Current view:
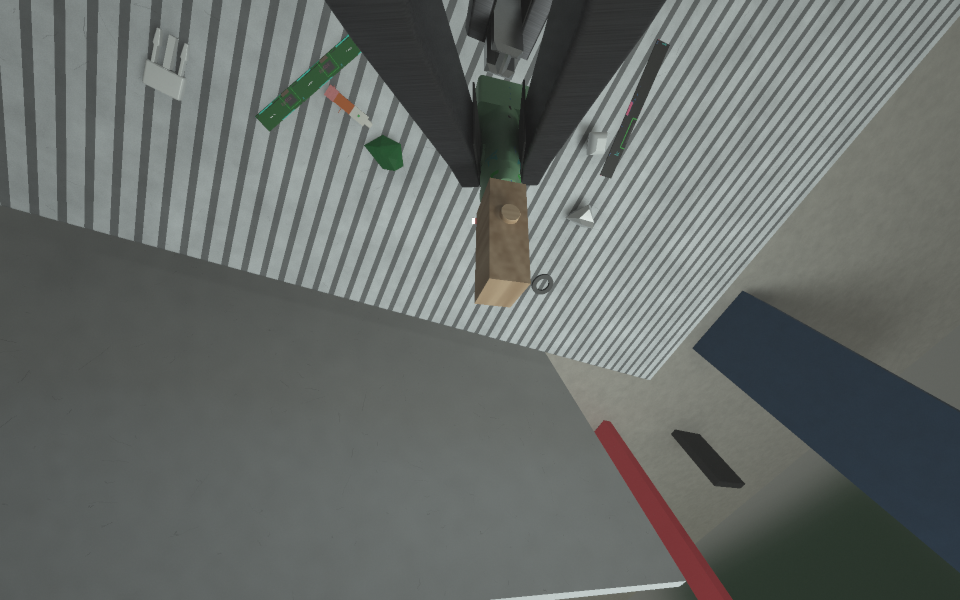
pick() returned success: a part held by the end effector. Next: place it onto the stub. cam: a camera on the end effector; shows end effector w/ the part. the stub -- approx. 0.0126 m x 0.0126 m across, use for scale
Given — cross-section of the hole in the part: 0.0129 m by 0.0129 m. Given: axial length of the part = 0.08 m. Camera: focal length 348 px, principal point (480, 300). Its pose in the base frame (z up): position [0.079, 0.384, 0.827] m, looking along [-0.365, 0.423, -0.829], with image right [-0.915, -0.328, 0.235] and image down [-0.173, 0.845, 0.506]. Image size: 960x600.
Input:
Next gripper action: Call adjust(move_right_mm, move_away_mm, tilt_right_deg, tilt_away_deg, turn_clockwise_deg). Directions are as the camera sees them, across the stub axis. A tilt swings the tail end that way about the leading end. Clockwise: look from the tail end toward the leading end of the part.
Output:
adjust(1.9, -0.8, 0, 0, 5)
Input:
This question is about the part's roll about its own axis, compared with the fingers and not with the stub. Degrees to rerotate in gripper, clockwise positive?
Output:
-17.0°
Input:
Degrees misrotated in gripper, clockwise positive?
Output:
+17.0°
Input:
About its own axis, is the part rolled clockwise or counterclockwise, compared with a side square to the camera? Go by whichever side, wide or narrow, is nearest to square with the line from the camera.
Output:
clockwise
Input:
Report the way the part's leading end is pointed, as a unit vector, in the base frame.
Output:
[0.00, -0.61, -0.79]
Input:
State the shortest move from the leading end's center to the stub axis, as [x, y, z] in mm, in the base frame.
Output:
[-1.3, -1.2, 1.0]
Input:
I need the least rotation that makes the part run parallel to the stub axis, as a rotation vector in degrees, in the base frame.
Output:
[0, 0, 0]
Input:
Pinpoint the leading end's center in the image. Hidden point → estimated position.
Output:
(499, 105)
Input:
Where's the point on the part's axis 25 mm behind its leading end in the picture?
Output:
(499, 154)
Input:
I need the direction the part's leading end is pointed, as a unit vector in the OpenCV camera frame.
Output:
[0.02, -0.92, 0.40]
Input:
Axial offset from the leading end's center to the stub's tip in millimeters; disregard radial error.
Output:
23 mm
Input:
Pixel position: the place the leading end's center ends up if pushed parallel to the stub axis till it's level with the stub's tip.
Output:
(498, 66)
